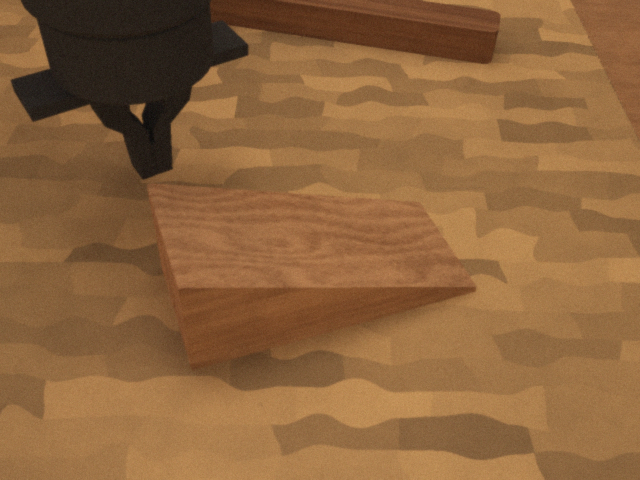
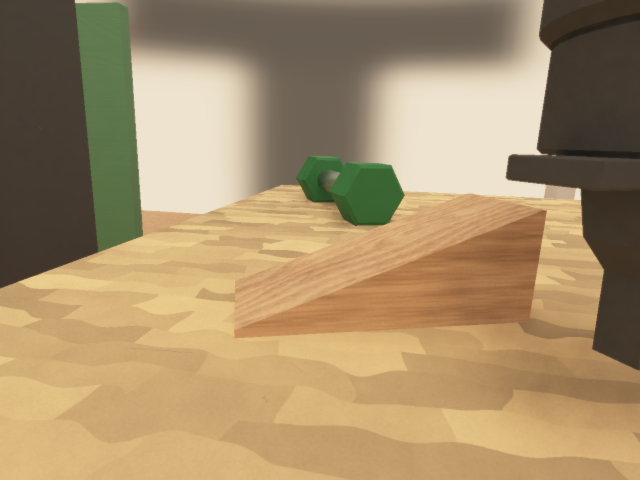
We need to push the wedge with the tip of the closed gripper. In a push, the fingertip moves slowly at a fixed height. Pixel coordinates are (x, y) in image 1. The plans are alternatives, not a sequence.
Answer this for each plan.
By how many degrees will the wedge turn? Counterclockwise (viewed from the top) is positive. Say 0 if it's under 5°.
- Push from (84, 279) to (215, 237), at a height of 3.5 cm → 0
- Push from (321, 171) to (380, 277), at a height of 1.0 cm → -40
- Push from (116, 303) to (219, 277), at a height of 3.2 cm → 11
